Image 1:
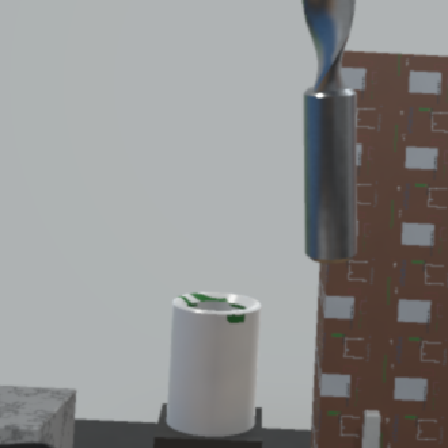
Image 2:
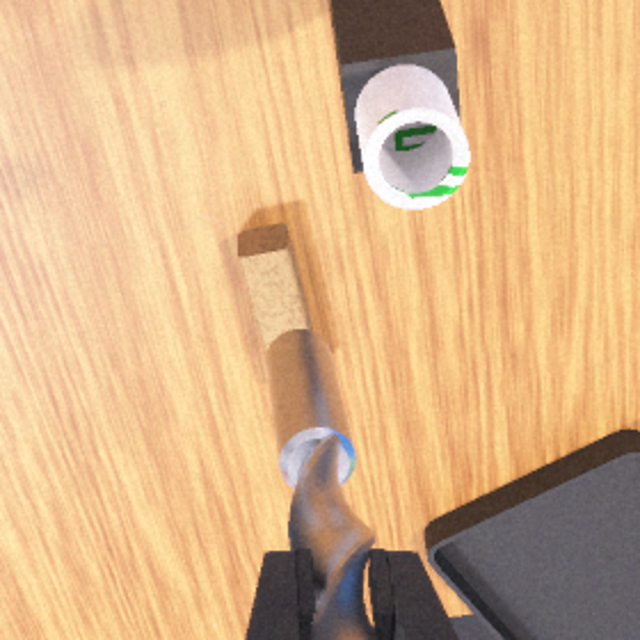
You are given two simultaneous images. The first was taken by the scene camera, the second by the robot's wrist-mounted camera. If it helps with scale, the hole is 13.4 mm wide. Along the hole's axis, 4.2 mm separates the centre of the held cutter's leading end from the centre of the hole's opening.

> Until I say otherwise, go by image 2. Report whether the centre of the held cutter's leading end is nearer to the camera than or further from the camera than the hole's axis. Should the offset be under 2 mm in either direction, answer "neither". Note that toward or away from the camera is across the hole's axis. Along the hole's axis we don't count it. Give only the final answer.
Further
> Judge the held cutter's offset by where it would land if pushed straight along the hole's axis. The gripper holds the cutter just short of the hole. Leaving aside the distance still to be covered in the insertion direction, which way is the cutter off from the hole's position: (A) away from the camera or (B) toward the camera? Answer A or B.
A
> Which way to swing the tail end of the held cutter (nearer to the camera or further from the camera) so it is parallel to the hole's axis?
Further
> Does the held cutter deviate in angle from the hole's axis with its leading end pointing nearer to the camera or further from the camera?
Further
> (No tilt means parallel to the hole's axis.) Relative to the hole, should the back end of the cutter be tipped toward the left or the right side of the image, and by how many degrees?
Toward the left side, 4.2 degrees
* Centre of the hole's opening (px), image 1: (217, 301)
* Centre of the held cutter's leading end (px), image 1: (331, 257)
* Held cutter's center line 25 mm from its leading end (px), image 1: (330, 155)
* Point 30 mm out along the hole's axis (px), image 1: (225, 161)
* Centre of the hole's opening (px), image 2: (416, 161)
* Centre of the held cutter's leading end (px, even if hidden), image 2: (298, 356)
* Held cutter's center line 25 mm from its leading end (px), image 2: (309, 417)
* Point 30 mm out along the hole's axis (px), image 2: (436, 231)
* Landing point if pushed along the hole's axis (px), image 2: (297, 345)
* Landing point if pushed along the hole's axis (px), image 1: (330, 274)
